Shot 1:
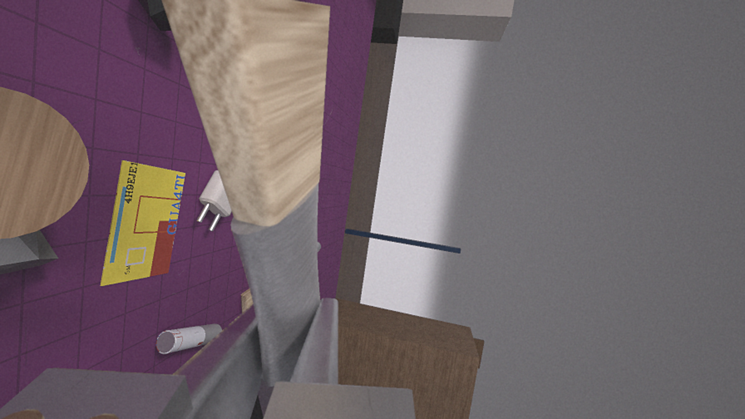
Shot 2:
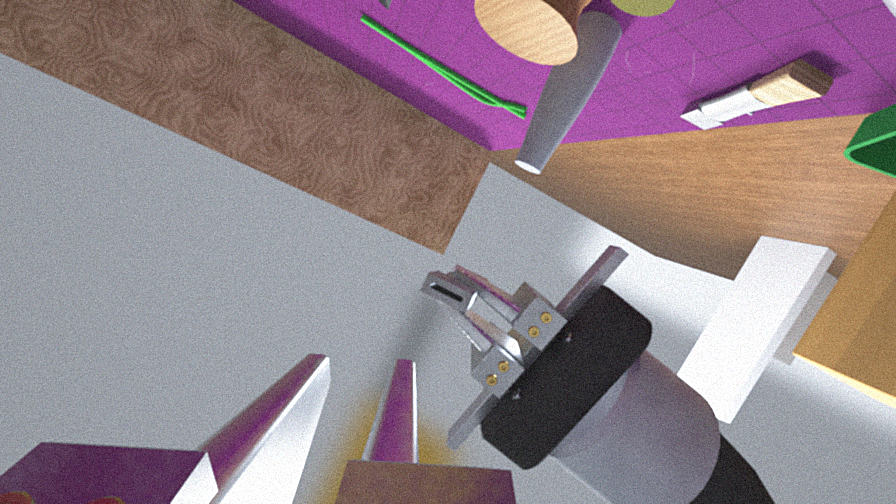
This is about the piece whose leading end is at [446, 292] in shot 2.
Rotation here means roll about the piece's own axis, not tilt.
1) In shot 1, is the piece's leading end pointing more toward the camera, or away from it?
Away
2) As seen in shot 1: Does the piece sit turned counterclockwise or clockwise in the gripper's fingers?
Clockwise
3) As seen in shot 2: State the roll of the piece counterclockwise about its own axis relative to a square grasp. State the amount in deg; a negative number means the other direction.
14
